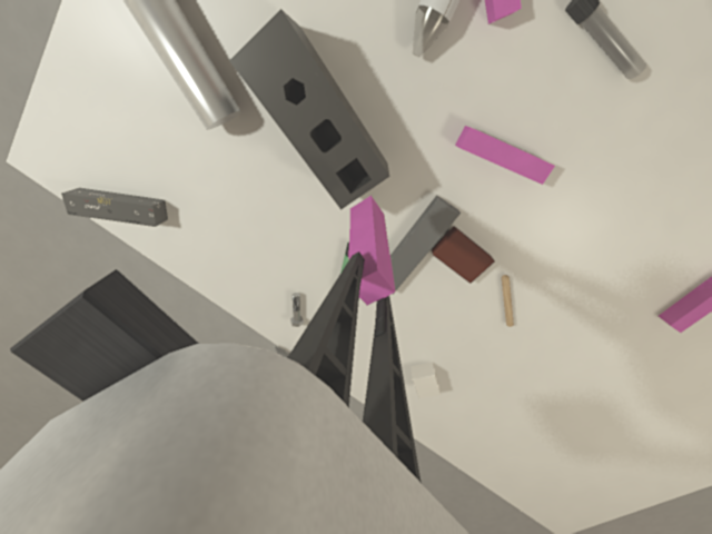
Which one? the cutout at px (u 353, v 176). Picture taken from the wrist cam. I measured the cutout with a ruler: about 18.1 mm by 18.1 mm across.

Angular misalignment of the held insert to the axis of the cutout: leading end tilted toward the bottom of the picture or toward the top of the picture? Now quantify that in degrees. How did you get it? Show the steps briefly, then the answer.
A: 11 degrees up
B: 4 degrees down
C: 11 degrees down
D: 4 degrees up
Leading end at (367, 211)
50 mm back along its center line: (370, 258)
If it were straight, that would be at (364, 242)
The difference has a component of 16.4 px toward the bottom of the picture
At about 1.77 px/mm, that's 16.4 / 1.77 = 9.3 mm
Its tail end leans asin(9.3 / 50) = 11° that way, so its leading end points toward the top of the picture
Answer: A

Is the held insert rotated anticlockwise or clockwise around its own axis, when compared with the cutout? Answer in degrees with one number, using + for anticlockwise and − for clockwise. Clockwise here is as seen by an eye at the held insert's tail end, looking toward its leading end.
-2

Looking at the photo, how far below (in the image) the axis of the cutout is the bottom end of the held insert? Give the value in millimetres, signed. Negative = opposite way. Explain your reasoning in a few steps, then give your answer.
Leading end at (367, 211), cutout at (353, 176)
Gap along the axis ≈ 26.9 mm
Pushed straight in, it lands at (368, 199)
Its miss has a component of 22.7 px toward the bottom of the picture
Scale that way ≈ 1.42 px/mm
Offset = 22.7 / 1.42 = 16.0 mm
Answer: 16.0

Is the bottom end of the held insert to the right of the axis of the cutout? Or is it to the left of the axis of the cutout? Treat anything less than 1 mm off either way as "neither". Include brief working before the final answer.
Leading end at (367, 211), cutout at (353, 176)
Gap along the axis ≈ 26.9 mm
Pushed straight in, it lands at (368, 199)
Its miss has a component of 14.8 px to the right
Scale that way ≈ 1.42 px/mm
Offset = 14.8 / 1.42 = 10.4 mm
Answer: right

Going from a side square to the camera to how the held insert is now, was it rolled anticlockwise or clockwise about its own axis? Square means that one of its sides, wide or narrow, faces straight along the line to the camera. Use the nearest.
anticlockwise

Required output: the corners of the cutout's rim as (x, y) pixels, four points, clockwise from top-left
(335, 173), (356, 157), (371, 179), (350, 194)

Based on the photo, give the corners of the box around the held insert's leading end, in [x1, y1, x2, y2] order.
[350, 195, 384, 225]

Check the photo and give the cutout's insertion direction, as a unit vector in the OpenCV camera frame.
[0.05, -0.47, 0.88]

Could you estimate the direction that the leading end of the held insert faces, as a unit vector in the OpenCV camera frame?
[-0.01, -0.63, 0.78]

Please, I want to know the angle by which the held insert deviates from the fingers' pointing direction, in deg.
11
